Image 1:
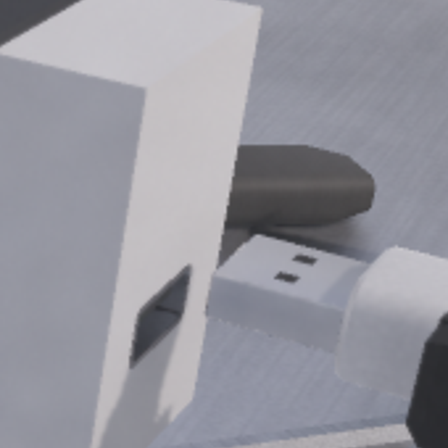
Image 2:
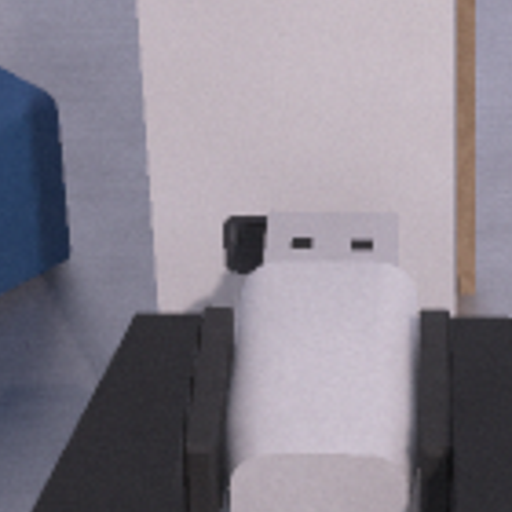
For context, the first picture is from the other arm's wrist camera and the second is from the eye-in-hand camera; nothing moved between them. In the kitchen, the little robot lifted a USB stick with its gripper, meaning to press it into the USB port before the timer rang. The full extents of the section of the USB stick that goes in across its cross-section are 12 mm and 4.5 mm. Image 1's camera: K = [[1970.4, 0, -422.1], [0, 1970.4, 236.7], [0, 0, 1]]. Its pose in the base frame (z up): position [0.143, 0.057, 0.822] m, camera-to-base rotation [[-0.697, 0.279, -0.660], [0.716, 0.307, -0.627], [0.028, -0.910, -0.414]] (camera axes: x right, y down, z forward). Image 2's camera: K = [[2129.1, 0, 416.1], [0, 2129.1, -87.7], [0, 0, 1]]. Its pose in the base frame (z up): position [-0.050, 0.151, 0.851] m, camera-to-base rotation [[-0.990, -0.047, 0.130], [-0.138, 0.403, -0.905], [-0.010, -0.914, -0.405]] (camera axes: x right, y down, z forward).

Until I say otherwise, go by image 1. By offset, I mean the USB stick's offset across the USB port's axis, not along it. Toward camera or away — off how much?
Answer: 1.6 mm away from the camera.
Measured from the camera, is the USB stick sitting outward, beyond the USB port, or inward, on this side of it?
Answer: Outward
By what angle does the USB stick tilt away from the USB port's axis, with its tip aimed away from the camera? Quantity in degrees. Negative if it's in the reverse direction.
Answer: 0
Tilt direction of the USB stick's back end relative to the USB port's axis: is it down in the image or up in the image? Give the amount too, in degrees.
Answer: 0°
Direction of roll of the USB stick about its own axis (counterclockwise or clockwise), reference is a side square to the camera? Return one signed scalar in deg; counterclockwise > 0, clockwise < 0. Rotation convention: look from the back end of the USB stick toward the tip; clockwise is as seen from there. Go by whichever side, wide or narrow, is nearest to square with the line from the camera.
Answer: 23
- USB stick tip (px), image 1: [229, 274]
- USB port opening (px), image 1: [160, 315]
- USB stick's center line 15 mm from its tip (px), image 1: [396, 320]
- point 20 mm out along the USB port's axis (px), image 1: [380, 380]
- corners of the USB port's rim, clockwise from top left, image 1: [139, 314], [188, 269], [180, 315], [131, 363]
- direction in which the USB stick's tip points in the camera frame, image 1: [-0.81, -0.26, 0.53]
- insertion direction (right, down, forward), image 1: [-0.81, -0.26, 0.53]
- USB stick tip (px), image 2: [333, 231]
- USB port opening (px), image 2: [297, 244]
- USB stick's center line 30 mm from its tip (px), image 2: [322, 435]
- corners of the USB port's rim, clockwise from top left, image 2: [230, 222], [362, 221], [363, 265], [232, 266]
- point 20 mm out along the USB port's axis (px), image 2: [285, 371]
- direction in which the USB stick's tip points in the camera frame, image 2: [-0.01, -0.40, 0.92]
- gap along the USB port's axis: 4.5 mm
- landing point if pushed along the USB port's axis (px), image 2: [335, 205]
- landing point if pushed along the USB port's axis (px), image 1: [182, 261]
